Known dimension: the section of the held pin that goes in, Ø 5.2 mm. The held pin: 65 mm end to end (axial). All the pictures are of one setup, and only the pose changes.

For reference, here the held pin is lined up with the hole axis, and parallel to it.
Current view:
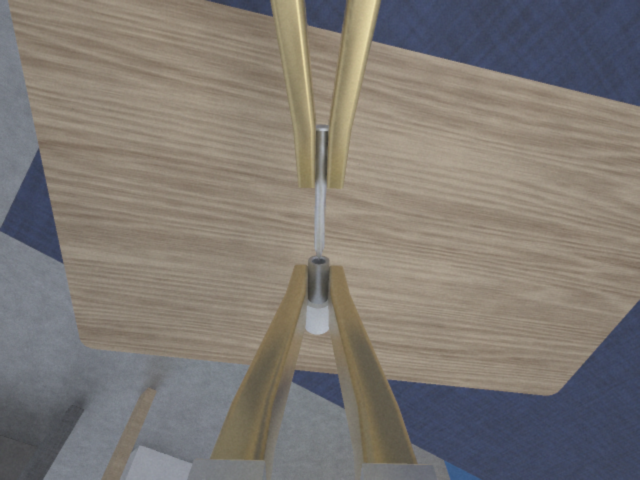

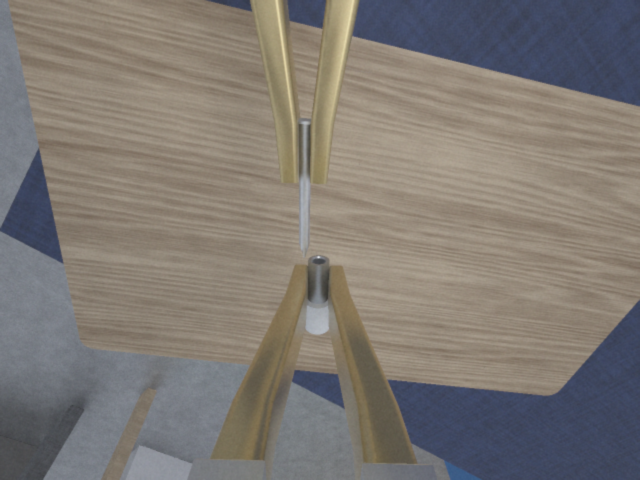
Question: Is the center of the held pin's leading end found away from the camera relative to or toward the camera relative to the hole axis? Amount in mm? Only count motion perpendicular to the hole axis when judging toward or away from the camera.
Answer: toward, 2.2 mm
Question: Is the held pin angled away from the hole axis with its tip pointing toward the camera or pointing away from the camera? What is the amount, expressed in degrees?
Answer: 0°
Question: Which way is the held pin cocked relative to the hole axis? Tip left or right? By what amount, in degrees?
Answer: 0°
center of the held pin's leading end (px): (304, 257)

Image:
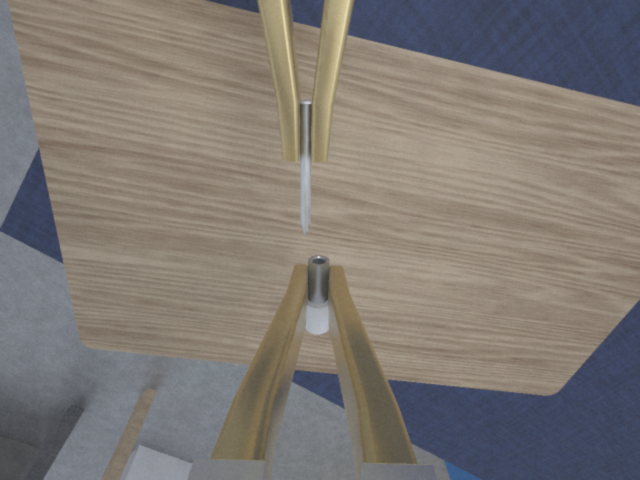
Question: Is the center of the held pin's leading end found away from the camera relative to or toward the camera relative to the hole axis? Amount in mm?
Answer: away, 8.0 mm
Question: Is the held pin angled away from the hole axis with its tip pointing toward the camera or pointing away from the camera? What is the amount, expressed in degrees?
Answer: 0°
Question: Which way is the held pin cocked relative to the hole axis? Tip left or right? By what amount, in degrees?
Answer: 0°
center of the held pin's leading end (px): (305, 236)

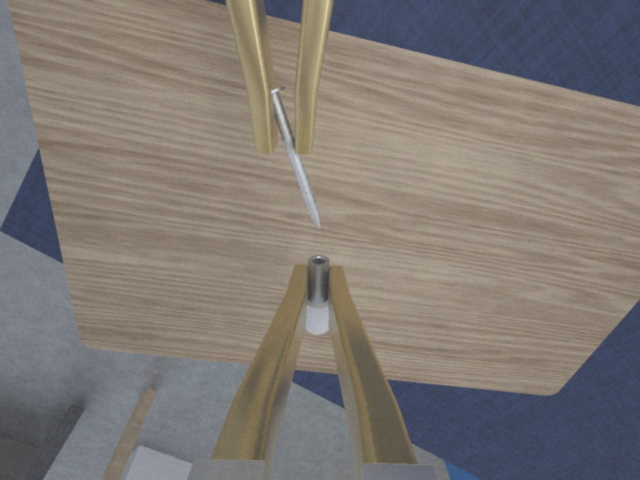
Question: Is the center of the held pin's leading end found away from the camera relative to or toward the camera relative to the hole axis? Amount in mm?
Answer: away, 1.7 mm
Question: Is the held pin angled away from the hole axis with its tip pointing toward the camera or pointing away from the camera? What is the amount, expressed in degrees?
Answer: toward, 2°
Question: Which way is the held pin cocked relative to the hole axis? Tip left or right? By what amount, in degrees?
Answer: right, 19°
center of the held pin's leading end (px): (319, 228)
